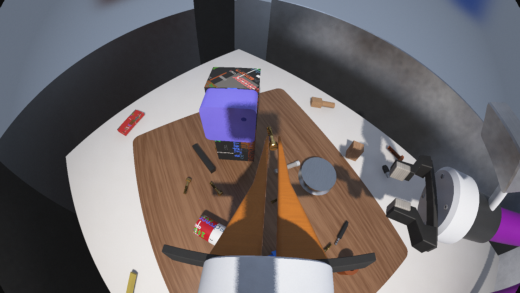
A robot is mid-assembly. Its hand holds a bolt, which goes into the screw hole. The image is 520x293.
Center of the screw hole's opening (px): (243, 119)
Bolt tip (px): (268, 127)
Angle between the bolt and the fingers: 16 deg
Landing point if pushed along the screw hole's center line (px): (268, 122)
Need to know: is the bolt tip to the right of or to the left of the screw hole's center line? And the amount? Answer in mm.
27.7 mm right
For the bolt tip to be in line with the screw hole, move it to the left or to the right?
Left
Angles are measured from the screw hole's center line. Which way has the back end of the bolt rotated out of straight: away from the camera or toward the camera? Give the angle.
Toward the camera, 6°
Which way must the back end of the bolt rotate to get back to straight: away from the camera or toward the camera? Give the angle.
Away from the camera, 6°
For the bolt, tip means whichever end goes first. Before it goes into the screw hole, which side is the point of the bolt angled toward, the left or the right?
It's angled toward the left.
